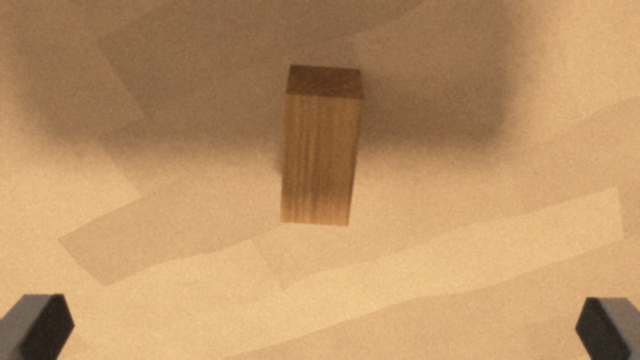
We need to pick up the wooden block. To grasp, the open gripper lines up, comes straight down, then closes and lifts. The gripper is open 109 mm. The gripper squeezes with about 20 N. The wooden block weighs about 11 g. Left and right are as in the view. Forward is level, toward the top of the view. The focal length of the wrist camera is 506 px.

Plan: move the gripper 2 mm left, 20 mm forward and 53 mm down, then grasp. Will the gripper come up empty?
No

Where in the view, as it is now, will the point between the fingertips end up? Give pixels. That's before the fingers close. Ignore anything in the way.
(317, 120)

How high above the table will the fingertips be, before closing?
11 mm
